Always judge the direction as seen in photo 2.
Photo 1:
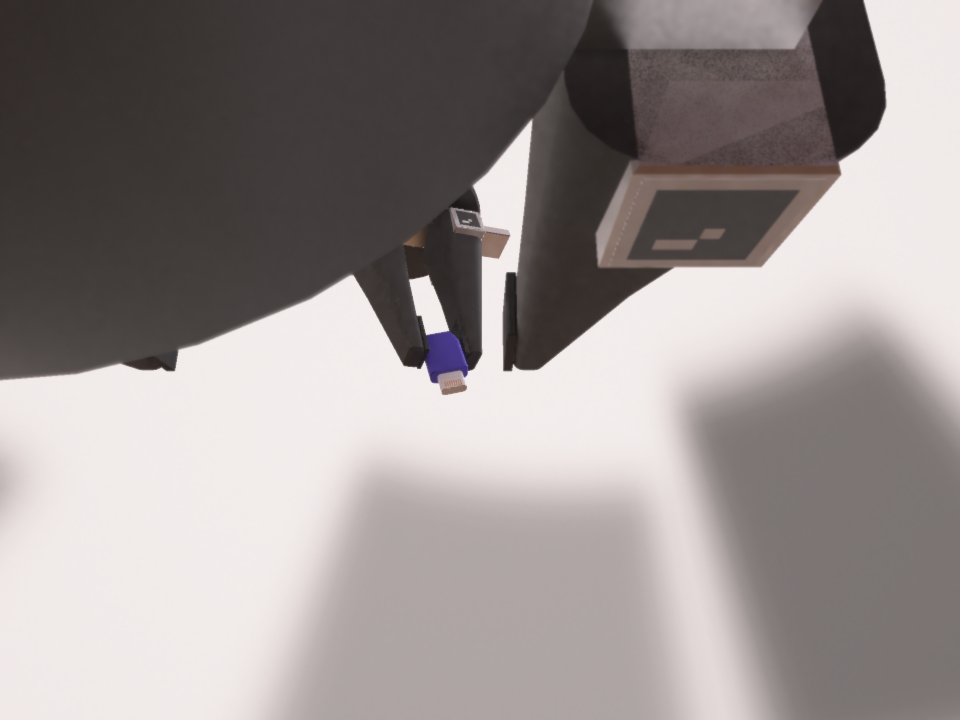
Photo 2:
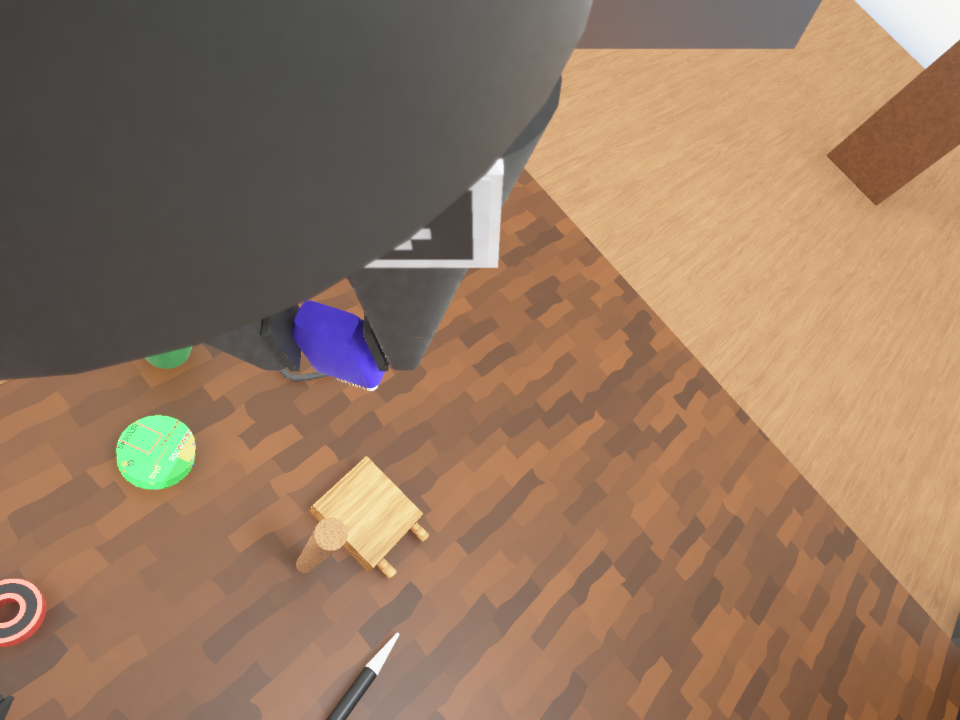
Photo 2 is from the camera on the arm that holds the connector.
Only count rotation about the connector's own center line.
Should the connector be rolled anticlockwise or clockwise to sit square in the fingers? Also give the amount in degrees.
anticlockwise, 19 deg
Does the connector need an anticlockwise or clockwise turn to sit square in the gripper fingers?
anticlockwise
